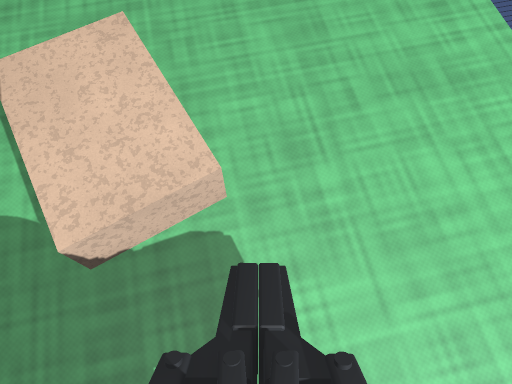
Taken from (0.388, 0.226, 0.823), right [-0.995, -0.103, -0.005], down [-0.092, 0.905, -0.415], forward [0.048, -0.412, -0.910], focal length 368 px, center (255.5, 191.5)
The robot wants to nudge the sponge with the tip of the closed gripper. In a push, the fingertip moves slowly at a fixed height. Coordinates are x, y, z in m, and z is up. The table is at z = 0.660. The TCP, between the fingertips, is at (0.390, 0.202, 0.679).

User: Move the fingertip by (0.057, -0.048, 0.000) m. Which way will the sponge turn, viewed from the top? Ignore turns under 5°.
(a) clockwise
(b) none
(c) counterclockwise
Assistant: b

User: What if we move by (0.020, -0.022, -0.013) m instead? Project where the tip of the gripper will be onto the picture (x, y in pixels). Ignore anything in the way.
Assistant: (219, 238)

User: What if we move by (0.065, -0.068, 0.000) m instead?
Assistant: (134, 127)
